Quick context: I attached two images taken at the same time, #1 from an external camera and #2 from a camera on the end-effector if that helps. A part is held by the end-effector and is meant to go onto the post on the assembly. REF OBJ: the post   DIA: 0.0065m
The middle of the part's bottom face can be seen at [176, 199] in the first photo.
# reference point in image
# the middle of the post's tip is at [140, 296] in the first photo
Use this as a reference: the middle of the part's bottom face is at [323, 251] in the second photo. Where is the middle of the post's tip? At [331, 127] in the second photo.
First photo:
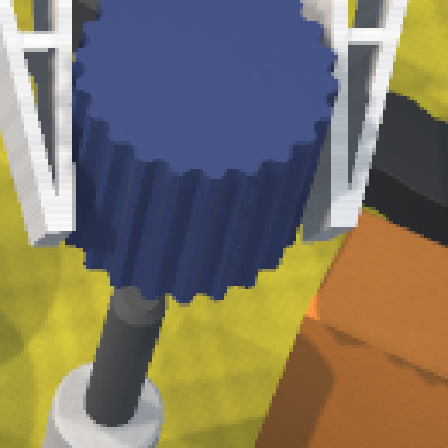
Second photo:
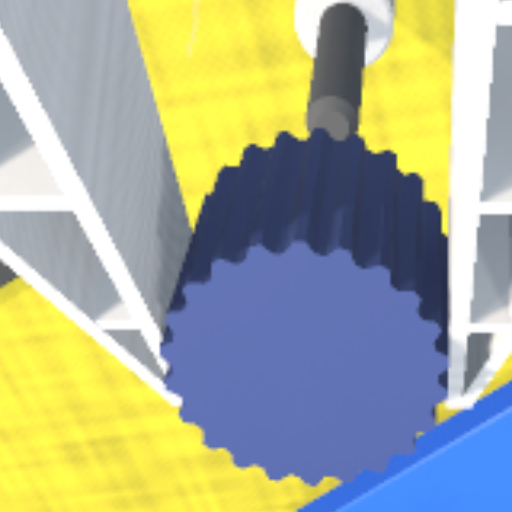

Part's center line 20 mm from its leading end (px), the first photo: [202, 88]
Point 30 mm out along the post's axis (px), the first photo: [178, 161]
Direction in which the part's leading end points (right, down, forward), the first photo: [0.03, 0.46, 0.89]
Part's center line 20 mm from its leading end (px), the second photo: [308, 355]
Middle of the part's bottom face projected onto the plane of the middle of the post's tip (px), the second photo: [336, 137]
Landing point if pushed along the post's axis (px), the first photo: [145, 306]

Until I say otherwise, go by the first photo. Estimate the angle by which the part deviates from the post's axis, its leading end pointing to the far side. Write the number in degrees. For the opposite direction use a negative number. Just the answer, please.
-4.3

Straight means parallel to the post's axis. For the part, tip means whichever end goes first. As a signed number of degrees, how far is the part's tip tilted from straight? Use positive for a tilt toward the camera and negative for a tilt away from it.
+4.3°

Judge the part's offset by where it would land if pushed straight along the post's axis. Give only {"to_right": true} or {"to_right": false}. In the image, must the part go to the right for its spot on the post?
{"to_right": false}

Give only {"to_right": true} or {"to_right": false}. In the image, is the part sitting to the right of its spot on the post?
{"to_right": true}

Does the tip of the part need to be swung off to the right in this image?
No.

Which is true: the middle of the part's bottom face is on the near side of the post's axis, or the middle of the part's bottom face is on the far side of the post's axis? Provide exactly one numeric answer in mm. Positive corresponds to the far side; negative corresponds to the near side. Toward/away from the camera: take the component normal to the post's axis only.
-1.1

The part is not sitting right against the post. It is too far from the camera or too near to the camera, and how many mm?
Too near to the camera, by 1.1 mm.
